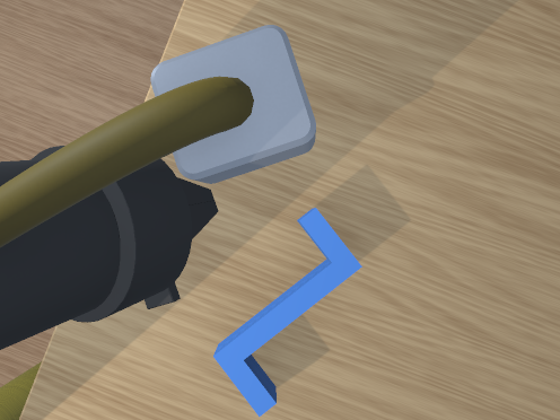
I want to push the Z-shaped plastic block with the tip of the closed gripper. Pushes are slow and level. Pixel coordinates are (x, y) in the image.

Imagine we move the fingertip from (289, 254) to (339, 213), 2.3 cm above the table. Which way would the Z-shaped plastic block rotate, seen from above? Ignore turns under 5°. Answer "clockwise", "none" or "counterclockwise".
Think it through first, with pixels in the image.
In the image, it goes mostly right.
The center of mass is at (287, 307).
The push's line passes above the center of mass.
Pushing right, above the center of mass, turns it clockwise.
Answer: clockwise
